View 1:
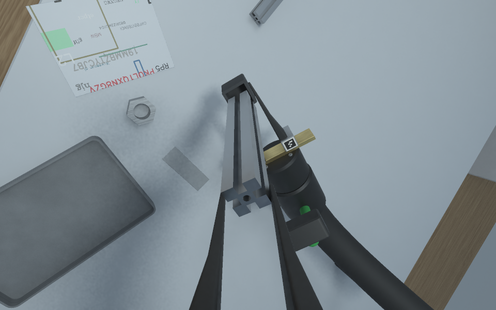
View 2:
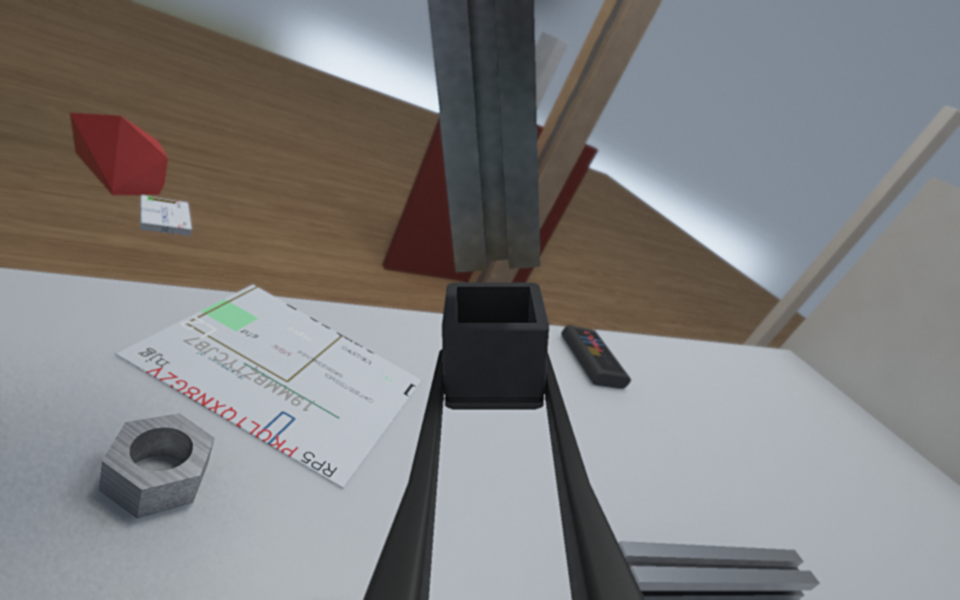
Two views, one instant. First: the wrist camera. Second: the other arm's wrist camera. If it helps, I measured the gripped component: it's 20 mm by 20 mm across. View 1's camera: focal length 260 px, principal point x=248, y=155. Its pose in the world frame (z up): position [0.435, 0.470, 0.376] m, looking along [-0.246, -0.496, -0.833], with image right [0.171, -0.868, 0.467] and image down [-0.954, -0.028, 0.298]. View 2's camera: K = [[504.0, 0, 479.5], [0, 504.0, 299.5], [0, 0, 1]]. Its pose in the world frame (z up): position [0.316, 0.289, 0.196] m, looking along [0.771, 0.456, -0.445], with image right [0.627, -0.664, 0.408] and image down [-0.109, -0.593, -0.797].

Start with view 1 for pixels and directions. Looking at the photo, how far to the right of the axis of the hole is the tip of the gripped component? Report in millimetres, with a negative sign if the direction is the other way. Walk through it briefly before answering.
Tip at x=242, y=103, hole at x=239, y=97
Gap along the axis ≈ 15.1 mm
Pushed straight in, it lands at x=240, y=98
Its miss has a component of 0.9 px to the right
Scale that way ≈ 0.99 px/mm
Offset = 0.9 / 0.99 = 0.9 mm
Answer: 0.9
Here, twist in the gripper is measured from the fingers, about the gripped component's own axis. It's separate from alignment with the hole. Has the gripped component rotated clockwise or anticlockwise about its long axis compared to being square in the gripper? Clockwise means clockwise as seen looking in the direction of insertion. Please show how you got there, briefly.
Across its tip, its midline runs from x=233, y=108 to x=251, y=99
Square in the fingers, that would run from x=231, y=103 to x=252, y=103
So it's rolled about 28° anticlockwise
Answer: anticlockwise
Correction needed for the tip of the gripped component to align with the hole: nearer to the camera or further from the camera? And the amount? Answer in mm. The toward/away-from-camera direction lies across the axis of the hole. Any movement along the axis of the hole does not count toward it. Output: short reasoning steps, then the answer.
View 1: tip at x=242, y=103, hole at x=239, y=97
View 2: tip at x=497, y=254, hole at x=494, y=303
Let g be the gap along the axis, d the offset away from view 1's camera, and s the offset to the right in view 1
s ≈ 0.9 mm
In view 1 it looks 6.3 mm out along the axis: 0.32 g + 0.95 d - 0.01 s = 6.3
In view 2 it looks 12.6 mm out along the axis: 0.89 g - 0.45 d - 0.11 s = 12.6
Solving: g = 15.1 mm, d = 1.6 mm
Answer: nearer, 1.6 mm
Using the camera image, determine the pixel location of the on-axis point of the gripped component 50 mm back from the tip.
x=243, y=126
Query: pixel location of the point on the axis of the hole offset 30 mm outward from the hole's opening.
x=242, y=108
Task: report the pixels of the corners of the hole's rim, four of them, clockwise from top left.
x=225, y=93, x=243, y=83, x=253, y=101, x=235, y=111
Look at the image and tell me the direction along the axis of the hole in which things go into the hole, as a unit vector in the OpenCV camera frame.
[-0.11, -0.51, 0.85]
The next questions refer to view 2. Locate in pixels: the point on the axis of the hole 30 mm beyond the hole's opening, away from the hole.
x=495, y=194
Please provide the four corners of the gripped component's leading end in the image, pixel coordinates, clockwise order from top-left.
x=459, y=242, x=533, y=238, x=540, y=266, x=455, y=272
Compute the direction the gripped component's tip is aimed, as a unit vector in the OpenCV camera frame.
[0.07, 0.89, 0.45]
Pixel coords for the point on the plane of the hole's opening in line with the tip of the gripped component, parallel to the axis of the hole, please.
x=496, y=306
